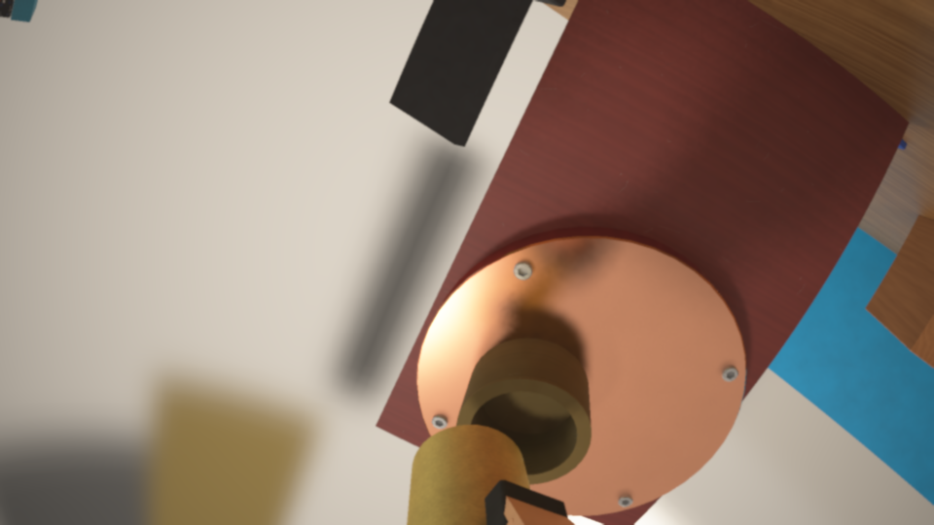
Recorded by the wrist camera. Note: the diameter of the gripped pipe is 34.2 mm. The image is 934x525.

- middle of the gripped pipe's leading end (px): (468, 471)
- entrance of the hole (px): (523, 436)
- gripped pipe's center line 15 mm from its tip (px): (470, 502)
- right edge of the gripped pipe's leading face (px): (523, 475)
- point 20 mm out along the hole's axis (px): (518, 473)
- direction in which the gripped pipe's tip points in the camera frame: [-0.04, -0.20, 0.98]
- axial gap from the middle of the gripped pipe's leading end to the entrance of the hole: 28 mm
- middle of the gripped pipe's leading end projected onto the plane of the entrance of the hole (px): (481, 418)
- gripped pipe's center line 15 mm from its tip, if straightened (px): (459, 506)
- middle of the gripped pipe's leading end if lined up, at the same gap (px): (515, 490)
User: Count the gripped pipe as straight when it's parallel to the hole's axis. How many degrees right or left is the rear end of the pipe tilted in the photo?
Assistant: 11.3° right.
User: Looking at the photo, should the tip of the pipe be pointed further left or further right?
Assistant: It should be pointed further right.
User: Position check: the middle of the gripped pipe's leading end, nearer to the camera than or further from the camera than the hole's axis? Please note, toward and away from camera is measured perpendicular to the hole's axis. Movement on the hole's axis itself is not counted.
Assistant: nearer
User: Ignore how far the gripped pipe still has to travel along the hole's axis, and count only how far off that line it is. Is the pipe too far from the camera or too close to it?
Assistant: Too close to the camera, by 4 mm.
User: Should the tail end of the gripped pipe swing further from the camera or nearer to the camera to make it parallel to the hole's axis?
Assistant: further
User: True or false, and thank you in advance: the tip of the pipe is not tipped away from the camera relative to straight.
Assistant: False
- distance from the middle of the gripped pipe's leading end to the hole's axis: 16 mm
